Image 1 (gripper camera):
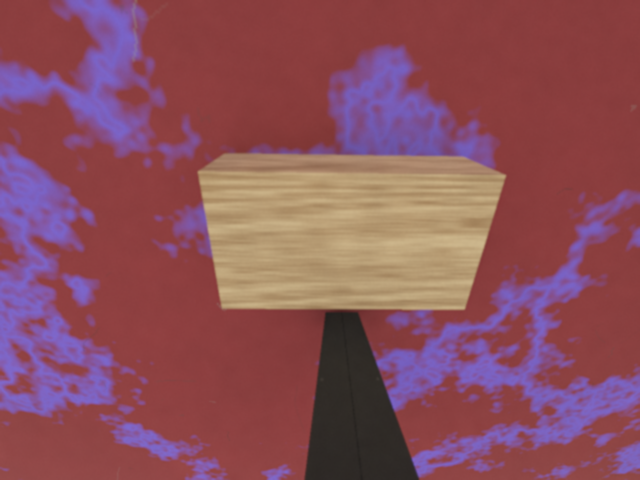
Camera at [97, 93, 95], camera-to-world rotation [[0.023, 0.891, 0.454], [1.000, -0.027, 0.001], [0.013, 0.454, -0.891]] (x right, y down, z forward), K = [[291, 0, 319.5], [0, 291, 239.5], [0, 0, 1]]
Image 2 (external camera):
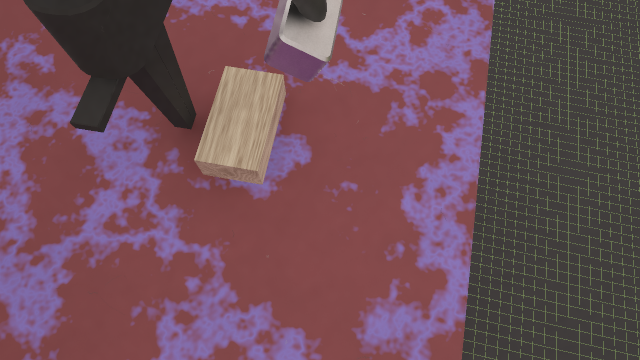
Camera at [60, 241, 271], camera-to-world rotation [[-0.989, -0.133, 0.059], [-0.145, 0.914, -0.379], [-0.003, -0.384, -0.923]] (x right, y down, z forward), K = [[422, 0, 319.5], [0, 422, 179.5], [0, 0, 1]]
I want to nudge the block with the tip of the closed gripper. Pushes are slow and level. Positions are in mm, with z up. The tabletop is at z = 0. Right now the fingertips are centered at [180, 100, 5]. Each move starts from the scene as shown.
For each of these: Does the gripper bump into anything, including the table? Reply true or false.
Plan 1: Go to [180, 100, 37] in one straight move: false
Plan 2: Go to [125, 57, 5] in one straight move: true
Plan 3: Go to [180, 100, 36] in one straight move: false
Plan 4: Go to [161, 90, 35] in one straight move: false
